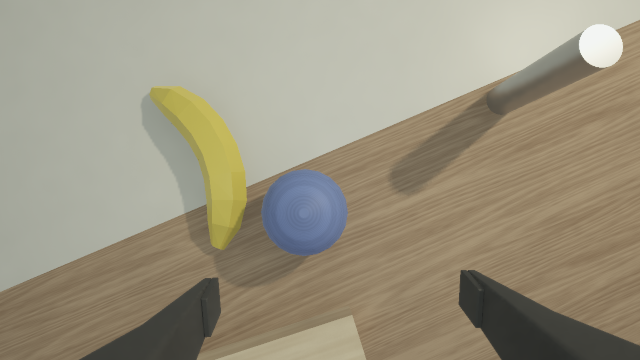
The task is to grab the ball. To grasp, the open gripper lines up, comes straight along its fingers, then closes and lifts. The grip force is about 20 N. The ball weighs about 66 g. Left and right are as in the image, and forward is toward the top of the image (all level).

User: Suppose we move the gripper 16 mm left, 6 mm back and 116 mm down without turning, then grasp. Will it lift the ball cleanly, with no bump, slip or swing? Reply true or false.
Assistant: false
